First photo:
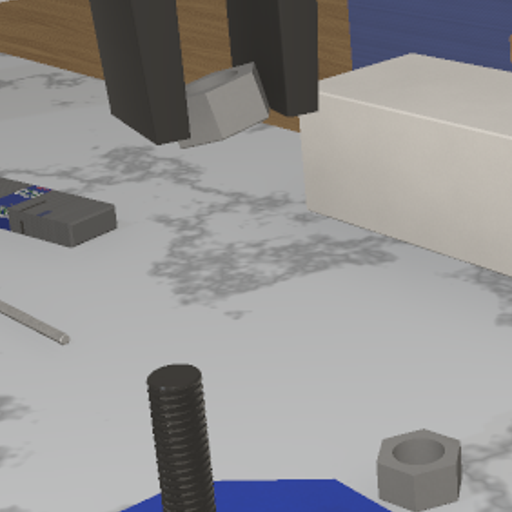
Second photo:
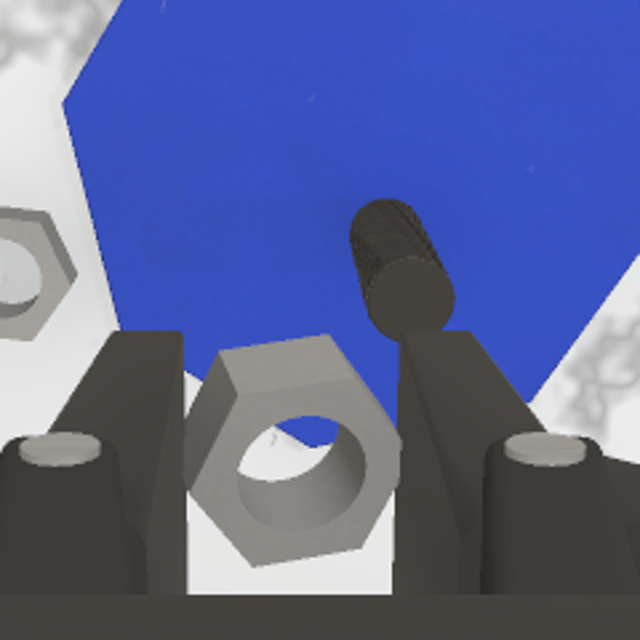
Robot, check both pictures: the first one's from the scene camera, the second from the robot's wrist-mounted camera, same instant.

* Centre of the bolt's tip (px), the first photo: x=173, y=375
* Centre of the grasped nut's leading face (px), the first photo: x=226, y=128
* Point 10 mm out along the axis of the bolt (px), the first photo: x=167, y=323
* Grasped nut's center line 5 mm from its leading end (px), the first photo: x=216, y=101
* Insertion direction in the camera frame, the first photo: [0.07, 0.95, 0.29]
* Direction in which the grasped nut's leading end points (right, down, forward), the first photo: [0.34, 0.92, 0.22]
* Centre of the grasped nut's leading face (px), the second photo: x=278, y=426
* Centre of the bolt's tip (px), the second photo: x=410, y=301
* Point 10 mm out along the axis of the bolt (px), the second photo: x=419, y=324
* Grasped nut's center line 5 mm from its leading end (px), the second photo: x=292, y=454
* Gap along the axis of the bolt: 42.5 mm
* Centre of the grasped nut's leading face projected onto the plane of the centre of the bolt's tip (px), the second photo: x=275, y=308
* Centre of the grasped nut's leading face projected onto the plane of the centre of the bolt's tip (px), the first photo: x=248, y=351
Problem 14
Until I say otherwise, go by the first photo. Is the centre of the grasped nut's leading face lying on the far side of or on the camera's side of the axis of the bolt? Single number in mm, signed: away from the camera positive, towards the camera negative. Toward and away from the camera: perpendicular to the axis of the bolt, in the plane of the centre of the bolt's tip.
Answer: +5.7
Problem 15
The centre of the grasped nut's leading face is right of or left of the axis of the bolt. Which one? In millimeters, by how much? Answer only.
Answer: 13.7 mm right
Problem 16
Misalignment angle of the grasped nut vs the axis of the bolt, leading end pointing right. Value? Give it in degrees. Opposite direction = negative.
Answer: +15
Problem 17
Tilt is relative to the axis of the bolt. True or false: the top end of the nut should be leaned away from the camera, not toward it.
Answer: False
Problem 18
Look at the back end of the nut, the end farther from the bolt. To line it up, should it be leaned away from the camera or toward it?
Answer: Toward it
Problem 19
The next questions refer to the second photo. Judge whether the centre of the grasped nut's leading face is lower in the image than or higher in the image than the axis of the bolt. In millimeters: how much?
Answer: 0.8 mm lower
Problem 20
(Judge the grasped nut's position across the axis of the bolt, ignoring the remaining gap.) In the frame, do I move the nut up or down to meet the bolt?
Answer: up
